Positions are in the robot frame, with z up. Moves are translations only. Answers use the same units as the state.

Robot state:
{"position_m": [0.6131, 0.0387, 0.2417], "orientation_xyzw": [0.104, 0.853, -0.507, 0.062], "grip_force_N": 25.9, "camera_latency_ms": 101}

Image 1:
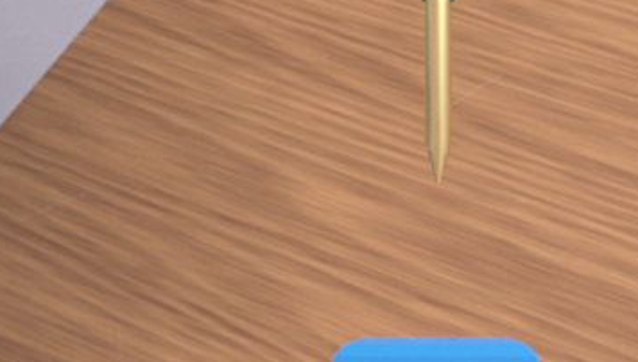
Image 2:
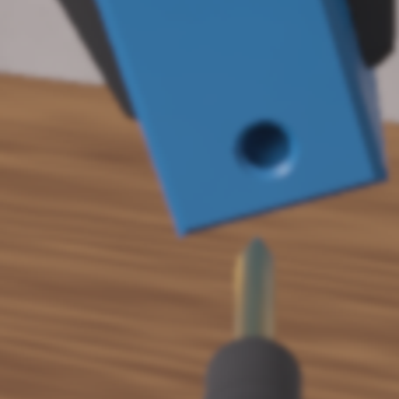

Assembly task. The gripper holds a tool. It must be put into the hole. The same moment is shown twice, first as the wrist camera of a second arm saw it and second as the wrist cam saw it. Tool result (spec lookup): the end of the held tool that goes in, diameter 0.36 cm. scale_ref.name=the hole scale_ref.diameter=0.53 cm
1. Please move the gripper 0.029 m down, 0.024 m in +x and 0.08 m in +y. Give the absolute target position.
[0.6371, 0.1187, 0.2127]
